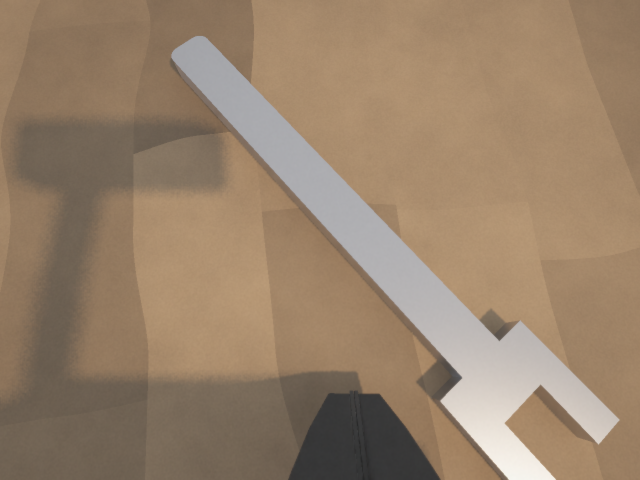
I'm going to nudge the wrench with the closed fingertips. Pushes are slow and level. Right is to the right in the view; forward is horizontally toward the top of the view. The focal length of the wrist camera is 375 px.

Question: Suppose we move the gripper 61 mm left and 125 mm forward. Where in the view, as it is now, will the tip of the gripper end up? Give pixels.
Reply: (200, 86)

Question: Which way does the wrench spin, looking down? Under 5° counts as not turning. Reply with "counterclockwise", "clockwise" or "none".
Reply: none

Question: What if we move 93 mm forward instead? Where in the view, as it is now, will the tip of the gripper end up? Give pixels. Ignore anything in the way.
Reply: (346, 153)

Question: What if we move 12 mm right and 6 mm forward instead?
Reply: (388, 390)

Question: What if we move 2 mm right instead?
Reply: (358, 411)

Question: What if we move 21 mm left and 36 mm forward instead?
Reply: (289, 299)
